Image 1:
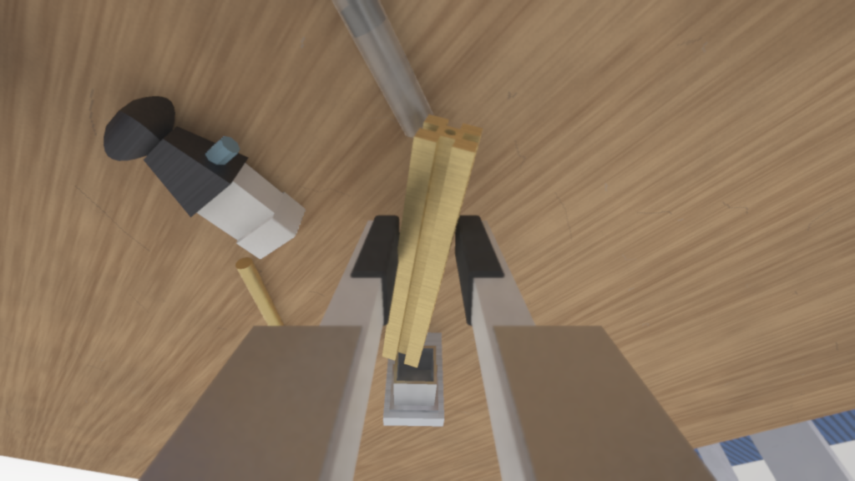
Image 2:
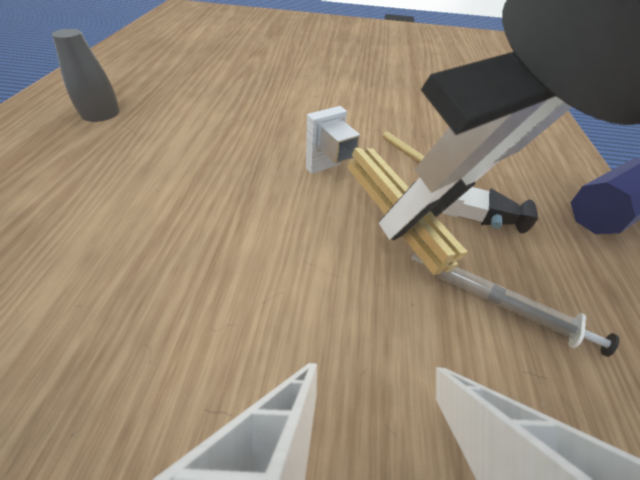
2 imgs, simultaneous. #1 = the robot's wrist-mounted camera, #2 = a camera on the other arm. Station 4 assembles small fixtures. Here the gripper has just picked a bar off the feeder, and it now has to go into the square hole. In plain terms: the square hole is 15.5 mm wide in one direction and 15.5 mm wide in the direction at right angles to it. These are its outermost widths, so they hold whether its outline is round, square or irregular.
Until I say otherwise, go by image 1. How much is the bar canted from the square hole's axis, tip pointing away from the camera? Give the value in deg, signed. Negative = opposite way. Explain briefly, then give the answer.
If it were straight, the bar would be seen about 31° from end-on
It's seen about 33° from end-on
Its tail end leans 33 - 31 = 2° away from the camera, so its tip points towards the camera
Answer: -2

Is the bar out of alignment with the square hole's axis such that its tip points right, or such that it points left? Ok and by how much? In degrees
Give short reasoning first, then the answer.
Tip at (404, 346)
50 mm back along its center line: (422, 263)
If it were straight, that would be at (405, 266)
The difference has a component of 17.0 px right
At about 3.01 px/mm, that's 17.0 / 3.01 = 5.6 mm
Its tail end leans asin(5.6 / 50) = 6° that way, so its tip points left
Answer: left, 6°

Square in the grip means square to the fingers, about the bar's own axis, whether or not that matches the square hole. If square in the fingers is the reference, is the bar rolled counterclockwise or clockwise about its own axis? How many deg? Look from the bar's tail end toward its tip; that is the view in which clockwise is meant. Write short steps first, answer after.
Across its tip, its midline runs from (388, 341) to (421, 352)
Square in the fingers, that would run from (387, 345) to (422, 348)
So it's rolled about 14° clockwise
Answer: clockwise, 14°

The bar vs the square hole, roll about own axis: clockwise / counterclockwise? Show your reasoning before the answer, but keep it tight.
Across its tip, its midline runs from (388, 341) to (421, 352)
Matched to the square hole, that would run from (387, 345) to (422, 348)
So it's rolled about 14° clockwise
Answer: clockwise

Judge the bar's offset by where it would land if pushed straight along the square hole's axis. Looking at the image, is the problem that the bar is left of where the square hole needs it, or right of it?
It's left of it.

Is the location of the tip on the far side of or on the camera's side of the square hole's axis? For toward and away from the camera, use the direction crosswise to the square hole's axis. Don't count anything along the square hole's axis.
far side
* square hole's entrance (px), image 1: (415, 363)
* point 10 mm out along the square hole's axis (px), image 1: (416, 351)
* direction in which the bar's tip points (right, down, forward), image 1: [-0.16, 0.74, 0.65]
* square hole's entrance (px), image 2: (347, 149)
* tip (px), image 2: (359, 157)
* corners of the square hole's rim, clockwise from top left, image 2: (339, 142), (358, 136), (355, 156), (337, 162)
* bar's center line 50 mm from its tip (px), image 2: (400, 205)
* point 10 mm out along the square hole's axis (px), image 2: (356, 157)
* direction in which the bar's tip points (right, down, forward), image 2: [-0.42, -0.70, 0.58]
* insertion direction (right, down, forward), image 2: [-0.52, -0.64, 0.56]
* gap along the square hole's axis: 8.2 mm
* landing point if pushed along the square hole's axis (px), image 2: (352, 151)
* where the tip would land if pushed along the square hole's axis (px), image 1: (404, 356)
